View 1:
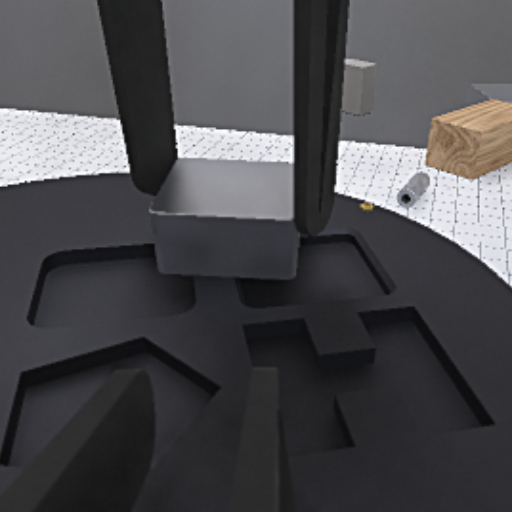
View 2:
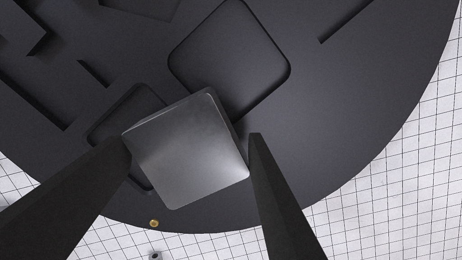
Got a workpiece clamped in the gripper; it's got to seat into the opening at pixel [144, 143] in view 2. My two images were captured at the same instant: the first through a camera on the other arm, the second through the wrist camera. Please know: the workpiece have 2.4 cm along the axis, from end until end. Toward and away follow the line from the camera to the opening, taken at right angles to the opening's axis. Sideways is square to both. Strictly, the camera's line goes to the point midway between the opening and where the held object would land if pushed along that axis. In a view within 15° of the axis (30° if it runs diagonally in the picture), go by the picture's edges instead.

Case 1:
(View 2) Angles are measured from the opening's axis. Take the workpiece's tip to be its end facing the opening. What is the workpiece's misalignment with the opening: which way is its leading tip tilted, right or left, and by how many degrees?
Right, 2 degrees
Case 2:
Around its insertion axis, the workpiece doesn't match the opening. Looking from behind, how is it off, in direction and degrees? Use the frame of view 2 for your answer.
Clockwise by 15°
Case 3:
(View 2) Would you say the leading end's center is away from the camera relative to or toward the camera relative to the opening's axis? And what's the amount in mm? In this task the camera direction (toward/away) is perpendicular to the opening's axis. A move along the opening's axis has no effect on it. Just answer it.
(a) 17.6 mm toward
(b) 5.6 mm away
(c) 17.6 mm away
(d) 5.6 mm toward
a
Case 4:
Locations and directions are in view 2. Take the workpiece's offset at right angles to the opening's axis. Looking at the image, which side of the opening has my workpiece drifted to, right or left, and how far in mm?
Right, 24.8 mm
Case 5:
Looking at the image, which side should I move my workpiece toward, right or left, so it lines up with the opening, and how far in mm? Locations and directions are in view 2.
Left, 24.8 mm
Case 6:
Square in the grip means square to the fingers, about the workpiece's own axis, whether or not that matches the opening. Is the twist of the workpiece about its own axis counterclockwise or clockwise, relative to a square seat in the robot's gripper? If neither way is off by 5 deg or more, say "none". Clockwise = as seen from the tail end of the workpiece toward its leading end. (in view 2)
counterclockwise
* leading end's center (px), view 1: [234, 243]
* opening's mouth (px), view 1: [305, 263]
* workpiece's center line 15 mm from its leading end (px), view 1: [233, 207]
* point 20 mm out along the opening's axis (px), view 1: [307, 213]
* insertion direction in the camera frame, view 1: [-0.02, 0.78, 0.62]
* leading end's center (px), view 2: [193, 140]
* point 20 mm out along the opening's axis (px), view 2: [132, 158]
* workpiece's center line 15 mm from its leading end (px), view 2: [190, 149]
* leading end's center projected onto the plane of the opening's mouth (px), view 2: [194, 139]
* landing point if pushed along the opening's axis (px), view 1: [235, 246]
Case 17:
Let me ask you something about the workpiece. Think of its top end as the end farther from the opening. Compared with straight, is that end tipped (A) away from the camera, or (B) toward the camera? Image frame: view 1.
B
